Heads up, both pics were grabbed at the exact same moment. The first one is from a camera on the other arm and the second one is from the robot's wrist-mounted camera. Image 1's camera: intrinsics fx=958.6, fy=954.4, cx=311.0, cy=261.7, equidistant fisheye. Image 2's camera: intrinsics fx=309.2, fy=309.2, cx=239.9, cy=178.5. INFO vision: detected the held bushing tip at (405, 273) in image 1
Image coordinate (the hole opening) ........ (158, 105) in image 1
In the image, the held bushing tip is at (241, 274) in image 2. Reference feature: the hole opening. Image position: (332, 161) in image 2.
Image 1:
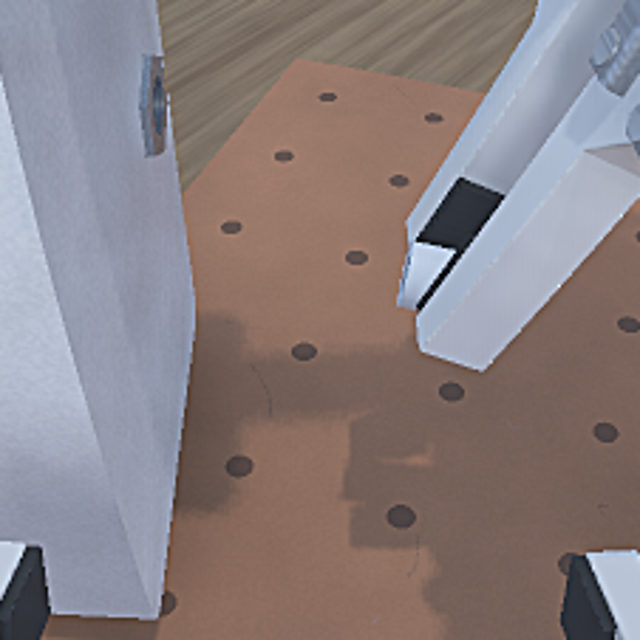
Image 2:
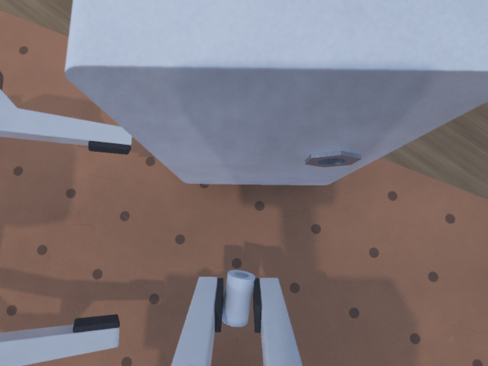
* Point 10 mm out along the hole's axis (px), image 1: (217, 103)
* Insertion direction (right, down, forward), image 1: [-1.00, 0.01, 0.02]
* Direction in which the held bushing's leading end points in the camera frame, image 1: [-0.98, -0.22, 0.02]
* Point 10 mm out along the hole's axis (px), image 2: (333, 190)
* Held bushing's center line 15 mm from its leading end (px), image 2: (234, 315)
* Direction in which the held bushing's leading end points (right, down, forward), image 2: [0.16, -0.99, 0.00]
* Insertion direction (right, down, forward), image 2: [0.01, -0.99, 0.17]
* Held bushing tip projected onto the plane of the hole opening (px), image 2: (242, 167)
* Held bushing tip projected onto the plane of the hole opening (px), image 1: (140, 276)

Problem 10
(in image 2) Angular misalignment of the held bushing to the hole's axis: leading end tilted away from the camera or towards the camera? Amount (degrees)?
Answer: Towards, 9°

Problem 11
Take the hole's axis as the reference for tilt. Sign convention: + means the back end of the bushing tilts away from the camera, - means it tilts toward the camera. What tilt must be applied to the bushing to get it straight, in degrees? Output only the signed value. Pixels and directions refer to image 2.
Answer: -9

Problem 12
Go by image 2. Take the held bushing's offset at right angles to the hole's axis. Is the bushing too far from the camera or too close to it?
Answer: Too far from the camera, by 6 mm.

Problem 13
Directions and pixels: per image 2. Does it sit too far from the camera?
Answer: Yes.
